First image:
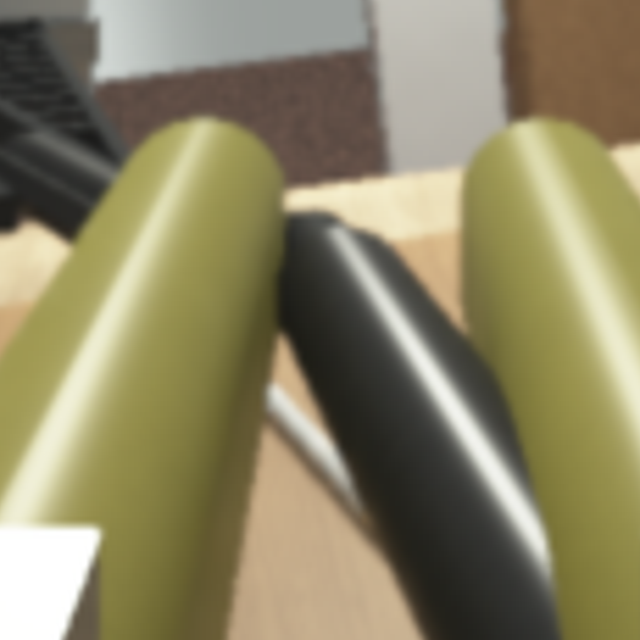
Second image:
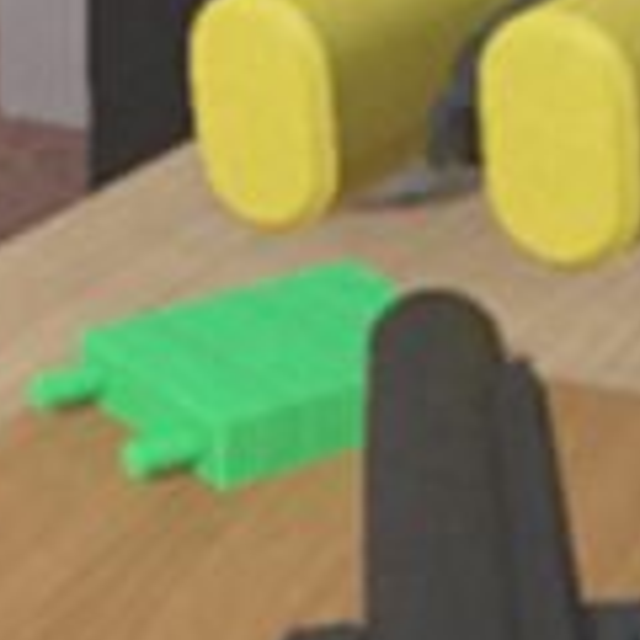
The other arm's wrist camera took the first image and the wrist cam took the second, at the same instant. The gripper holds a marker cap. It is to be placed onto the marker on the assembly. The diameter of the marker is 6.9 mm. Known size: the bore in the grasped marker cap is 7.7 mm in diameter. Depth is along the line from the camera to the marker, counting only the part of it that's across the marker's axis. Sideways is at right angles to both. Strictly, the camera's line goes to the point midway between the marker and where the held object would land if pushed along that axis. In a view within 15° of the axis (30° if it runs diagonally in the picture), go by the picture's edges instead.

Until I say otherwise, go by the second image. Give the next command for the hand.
Tilt the marker cap's rear end 20 degrees left, pivoting on its leading end. Move the marker cap 4 mm left and 10 mm up in the image. Then guide it straight on.
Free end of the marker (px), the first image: (296, 220)
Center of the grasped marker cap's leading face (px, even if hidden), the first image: (241, 294)
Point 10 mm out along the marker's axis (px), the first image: (277, 188)
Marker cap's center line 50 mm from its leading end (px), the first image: (45, 181)
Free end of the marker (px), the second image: (436, 156)
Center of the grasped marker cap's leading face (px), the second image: (434, 351)
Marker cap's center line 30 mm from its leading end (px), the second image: (448, 557)
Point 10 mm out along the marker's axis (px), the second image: (390, 201)
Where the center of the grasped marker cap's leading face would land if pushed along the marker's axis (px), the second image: (486, 289)
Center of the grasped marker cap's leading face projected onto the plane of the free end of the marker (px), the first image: (261, 341)
